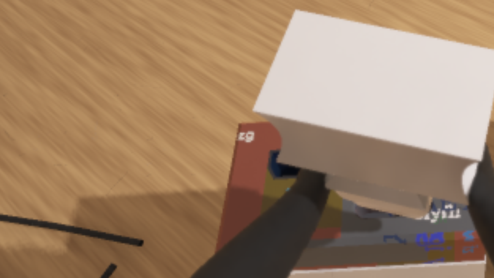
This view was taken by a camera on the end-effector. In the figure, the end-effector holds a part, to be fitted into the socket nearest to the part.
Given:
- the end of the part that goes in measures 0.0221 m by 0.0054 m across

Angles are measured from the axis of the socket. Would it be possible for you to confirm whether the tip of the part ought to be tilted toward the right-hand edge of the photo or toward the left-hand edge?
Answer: It ought to be tilted toward the right-hand edge.

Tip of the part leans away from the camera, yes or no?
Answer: Yes

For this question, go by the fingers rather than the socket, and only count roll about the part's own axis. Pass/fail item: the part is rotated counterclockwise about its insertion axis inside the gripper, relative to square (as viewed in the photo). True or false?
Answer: False

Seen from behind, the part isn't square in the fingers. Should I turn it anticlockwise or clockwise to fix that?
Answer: anticlockwise

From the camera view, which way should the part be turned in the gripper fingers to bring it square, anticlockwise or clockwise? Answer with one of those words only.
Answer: anticlockwise

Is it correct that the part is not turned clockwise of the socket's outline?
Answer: No

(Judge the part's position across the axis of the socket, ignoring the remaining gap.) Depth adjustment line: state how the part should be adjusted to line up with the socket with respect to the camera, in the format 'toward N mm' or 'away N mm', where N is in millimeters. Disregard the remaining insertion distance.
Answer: away 6 mm
